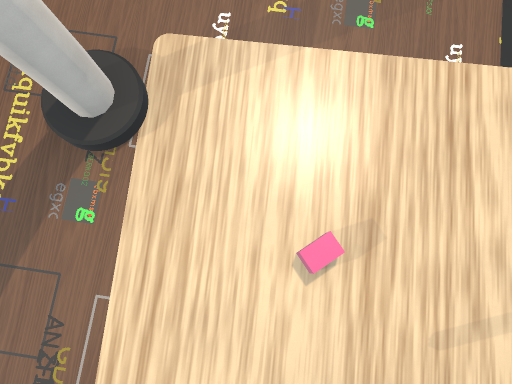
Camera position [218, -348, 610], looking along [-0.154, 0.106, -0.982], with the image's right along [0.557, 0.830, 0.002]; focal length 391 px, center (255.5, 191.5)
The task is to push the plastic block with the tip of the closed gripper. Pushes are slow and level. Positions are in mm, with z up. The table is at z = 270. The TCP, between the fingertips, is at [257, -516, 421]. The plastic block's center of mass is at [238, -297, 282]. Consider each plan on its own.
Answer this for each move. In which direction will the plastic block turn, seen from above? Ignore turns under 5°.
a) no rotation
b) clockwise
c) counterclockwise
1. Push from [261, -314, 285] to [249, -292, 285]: c
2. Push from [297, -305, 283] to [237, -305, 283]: b
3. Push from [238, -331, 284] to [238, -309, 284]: a
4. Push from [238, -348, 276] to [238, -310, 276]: a
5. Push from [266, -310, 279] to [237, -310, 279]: b
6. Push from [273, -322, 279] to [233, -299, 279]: b
